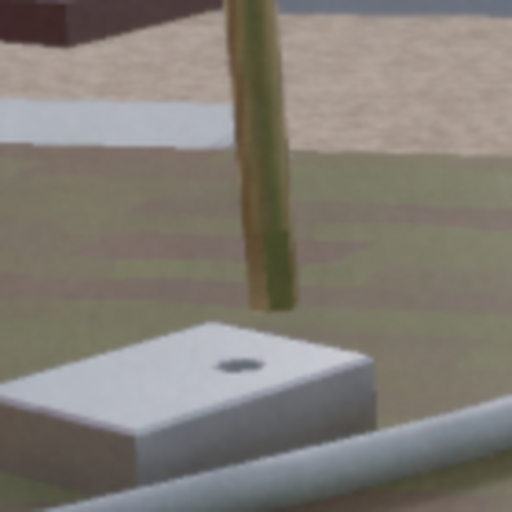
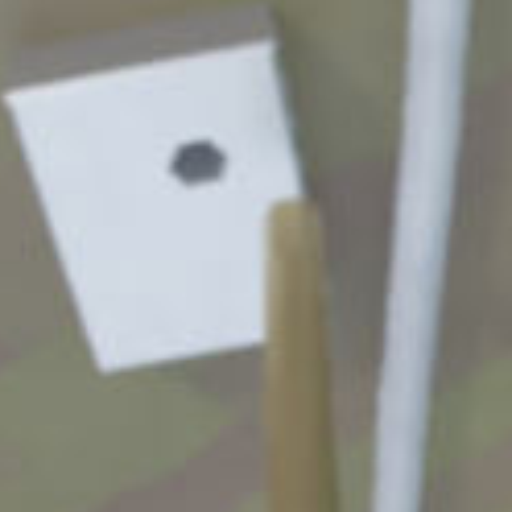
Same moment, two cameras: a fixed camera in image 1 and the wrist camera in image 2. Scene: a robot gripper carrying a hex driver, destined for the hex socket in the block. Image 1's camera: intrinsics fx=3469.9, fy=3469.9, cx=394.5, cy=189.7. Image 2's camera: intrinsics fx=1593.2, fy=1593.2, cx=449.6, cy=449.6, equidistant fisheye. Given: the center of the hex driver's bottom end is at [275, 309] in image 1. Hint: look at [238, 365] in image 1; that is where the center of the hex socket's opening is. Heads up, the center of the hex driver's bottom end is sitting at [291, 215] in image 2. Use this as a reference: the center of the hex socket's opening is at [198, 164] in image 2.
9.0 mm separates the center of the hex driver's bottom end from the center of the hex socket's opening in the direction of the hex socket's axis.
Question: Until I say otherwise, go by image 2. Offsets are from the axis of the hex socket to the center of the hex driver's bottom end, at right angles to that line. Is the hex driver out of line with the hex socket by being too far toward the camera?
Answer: No

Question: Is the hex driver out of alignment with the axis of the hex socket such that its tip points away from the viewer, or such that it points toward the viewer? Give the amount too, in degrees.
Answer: 1° toward

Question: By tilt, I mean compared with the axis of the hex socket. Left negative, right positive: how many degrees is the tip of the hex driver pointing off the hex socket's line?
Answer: 3°

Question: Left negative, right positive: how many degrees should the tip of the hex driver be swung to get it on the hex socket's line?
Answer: -3°

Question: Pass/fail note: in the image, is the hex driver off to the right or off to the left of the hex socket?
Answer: Off to the right
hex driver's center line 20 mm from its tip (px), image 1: [261, 144]
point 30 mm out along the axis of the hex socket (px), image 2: [206, 349]
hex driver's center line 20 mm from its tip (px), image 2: [296, 345]
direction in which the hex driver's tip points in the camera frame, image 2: [-0.10, -0.72, 0.69]
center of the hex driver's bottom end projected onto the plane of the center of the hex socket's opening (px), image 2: [286, 166]
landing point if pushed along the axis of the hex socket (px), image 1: [278, 381]
